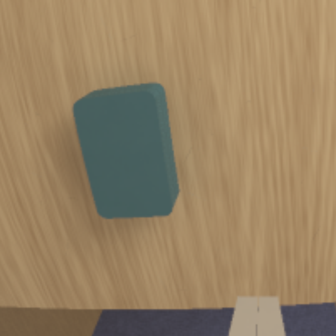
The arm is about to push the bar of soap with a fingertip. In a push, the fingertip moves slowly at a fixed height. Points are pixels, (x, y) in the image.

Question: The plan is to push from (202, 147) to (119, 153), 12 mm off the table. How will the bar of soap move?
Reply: It slides along with almost no turn.
